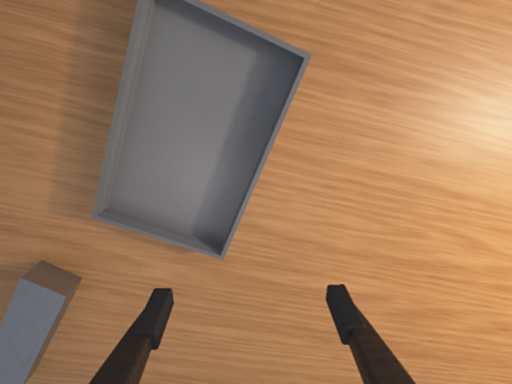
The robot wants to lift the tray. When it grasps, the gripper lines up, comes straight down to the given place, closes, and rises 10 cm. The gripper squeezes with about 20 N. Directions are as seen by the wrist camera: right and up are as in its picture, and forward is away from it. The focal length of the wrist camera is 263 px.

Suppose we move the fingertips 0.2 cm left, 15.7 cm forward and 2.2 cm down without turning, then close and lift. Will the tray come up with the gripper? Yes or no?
No

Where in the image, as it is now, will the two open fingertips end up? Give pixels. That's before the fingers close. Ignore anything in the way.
[218, 257] and [284, 256]

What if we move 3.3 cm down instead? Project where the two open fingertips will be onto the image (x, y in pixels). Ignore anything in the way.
[173, 369] and [325, 364]

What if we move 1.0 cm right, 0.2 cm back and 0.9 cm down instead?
[194, 319] and [349, 315]

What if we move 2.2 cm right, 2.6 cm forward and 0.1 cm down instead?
[229, 279] and [354, 276]

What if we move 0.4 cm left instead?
[163, 295] and [316, 292]
